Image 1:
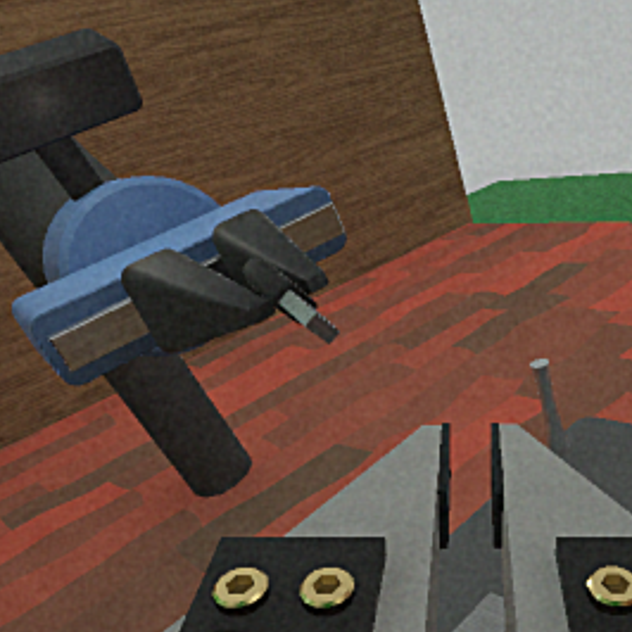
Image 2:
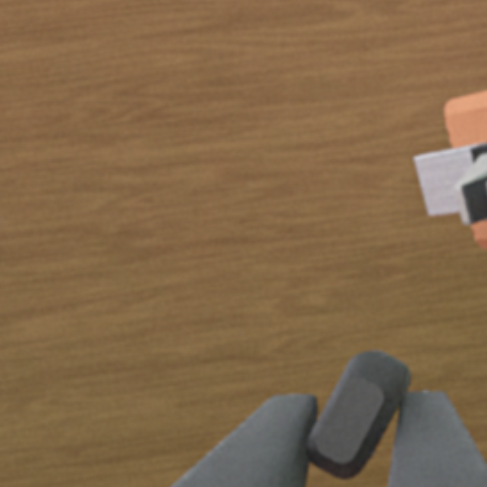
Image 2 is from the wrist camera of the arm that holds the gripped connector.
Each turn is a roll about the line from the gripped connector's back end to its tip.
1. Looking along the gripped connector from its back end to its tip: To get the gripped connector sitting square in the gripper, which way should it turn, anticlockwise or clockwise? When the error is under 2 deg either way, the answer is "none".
Anticlockwise
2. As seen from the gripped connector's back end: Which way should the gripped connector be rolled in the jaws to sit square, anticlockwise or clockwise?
Anticlockwise
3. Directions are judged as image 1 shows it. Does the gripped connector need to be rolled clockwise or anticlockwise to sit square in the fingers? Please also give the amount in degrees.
Clockwise, 29 deg
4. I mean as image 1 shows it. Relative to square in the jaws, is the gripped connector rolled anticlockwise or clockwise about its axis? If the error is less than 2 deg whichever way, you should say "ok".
Anticlockwise
